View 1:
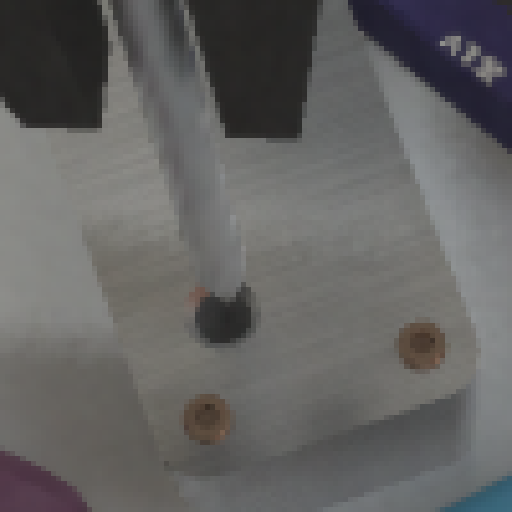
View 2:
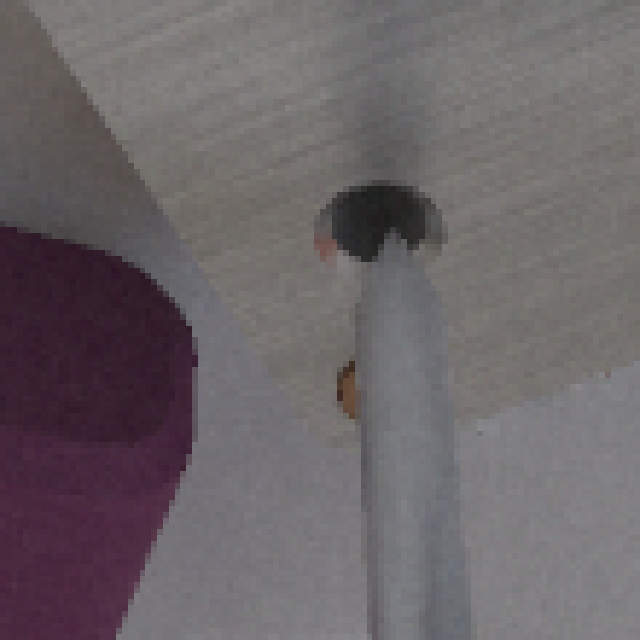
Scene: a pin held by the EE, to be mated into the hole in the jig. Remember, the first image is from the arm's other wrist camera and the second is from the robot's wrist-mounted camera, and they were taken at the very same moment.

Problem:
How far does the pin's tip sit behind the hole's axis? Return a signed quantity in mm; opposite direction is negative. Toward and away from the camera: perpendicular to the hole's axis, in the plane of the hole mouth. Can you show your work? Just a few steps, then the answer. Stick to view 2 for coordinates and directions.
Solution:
View 2: tip at (393, 235), hole at (379, 234)
View 1: tip at (228, 300), hole at (221, 313)
Let g be the gap along the axis, d the offset away from view 2's camera, and s the offset to the right in view 2
s ≈ 0.8 mm
In view 2 it looks 0.1 mm out along the axis: 0.6 g + 0.8 d = 0.1
In view 1 it looks 1.0 mm out along the axis: 0.39 g - 0.87 d - 0.31 s = 1.0
Solving: g = 1.3 mm, d = -0.9 mm
Answer: -0.9

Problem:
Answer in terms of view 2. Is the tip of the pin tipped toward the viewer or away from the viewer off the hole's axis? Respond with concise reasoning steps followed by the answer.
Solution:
If it were straight, the pin would be seen about 37° from end-on
It's seen about 35° from end-on
Its back end leans 37 - 35 = 2° toward the viewer, so its tip points away from the viewer
Answer: Away
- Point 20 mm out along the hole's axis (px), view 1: (194, 227)
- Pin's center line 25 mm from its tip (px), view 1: (194, 178)
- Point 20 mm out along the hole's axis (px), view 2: (394, 469)
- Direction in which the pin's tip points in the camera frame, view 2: [-0.07, -0.63, 0.77]
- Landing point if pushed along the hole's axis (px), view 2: (392, 221)
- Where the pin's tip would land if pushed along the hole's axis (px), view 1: (230, 305)

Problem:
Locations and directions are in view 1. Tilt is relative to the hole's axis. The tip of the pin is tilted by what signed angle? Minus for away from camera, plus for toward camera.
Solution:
+2°

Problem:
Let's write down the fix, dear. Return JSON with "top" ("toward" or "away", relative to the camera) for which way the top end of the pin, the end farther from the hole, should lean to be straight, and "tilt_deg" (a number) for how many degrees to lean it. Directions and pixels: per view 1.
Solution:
{"top": "toward", "tilt_deg": 2}
